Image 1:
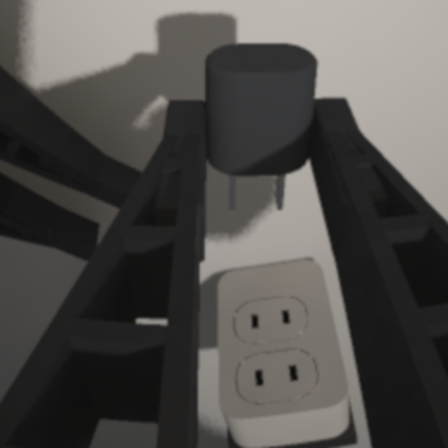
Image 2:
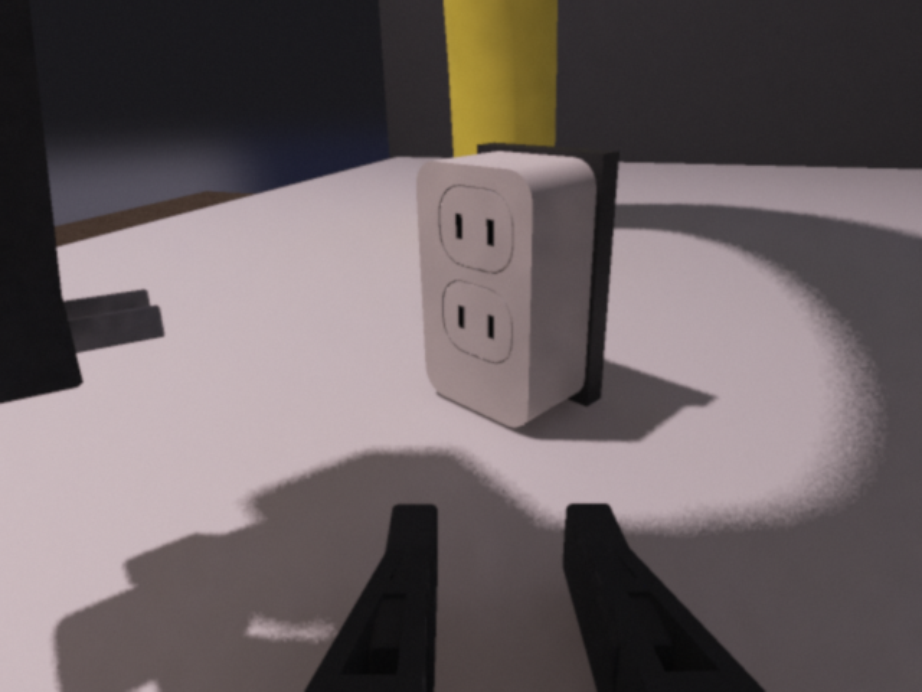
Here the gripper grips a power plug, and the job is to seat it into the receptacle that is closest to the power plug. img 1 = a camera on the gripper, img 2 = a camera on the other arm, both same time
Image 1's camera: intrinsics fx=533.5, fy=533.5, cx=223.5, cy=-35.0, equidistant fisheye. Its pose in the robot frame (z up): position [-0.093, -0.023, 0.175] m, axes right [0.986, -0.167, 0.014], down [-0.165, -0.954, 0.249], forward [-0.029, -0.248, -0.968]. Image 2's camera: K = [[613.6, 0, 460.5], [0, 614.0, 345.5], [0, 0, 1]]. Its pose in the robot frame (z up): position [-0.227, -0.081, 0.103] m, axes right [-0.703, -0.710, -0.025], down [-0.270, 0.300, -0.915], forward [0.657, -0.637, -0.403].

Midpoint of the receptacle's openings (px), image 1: (276, 375)
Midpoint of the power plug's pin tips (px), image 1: (255, 204)
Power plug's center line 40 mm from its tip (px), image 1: (261, 77)
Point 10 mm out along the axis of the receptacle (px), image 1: (273, 362)
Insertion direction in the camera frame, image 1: [0.17, 0.95, 0.25]
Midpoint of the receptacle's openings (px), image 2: (474, 229)
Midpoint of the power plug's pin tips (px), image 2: (156, 311)
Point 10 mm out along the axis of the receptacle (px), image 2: (449, 235)
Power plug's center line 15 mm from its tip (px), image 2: (70, 325)
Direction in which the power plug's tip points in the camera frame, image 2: [0.82, -0.21, 0.53]
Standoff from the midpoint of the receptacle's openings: 89 mm
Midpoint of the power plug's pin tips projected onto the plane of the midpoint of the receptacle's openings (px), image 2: (464, 232)
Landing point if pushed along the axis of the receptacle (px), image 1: (287, 370)

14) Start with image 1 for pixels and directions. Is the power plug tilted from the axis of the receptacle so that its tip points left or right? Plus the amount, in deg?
Left, 9.6 deg

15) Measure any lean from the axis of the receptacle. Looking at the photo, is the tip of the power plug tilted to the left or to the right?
To the left.

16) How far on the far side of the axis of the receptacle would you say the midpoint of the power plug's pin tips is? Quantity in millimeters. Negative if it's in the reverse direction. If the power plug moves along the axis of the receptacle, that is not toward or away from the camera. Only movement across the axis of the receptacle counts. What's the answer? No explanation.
1

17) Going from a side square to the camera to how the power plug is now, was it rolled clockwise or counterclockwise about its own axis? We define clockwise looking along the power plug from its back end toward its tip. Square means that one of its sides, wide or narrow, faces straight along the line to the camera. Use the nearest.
Counterclockwise

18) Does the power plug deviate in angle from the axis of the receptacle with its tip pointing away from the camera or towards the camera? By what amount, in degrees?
Away, 3.3 deg

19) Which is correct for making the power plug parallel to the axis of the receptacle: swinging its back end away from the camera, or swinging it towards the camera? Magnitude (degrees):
Away, 3.3 deg

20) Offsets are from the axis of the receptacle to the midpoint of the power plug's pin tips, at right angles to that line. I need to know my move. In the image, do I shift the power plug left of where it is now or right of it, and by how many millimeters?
Left of it, 4 mm

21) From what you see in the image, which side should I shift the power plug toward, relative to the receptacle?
The left
